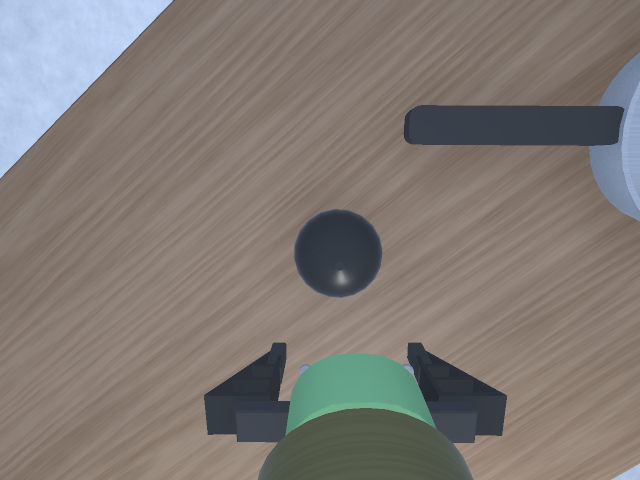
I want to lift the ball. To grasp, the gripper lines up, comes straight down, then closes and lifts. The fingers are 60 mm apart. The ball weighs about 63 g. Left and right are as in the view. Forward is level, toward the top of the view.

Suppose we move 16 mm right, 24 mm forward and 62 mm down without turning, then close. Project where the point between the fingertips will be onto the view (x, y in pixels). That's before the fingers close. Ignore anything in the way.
[365, 266]

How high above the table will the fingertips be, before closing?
35 mm

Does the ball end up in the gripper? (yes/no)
no

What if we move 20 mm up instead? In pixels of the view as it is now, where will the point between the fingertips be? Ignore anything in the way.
[349, 374]

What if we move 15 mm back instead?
[346, 377]
